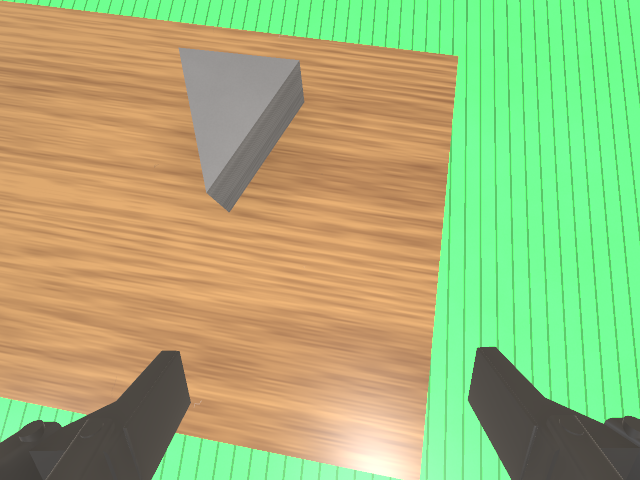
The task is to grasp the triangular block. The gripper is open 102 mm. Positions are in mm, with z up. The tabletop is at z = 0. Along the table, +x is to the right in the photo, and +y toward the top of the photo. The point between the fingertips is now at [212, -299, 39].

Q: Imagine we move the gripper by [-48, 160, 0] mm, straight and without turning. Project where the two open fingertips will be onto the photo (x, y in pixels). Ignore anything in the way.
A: [115, 11] and [332, 3]

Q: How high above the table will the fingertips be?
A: 39 mm

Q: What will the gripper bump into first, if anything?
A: Nothing
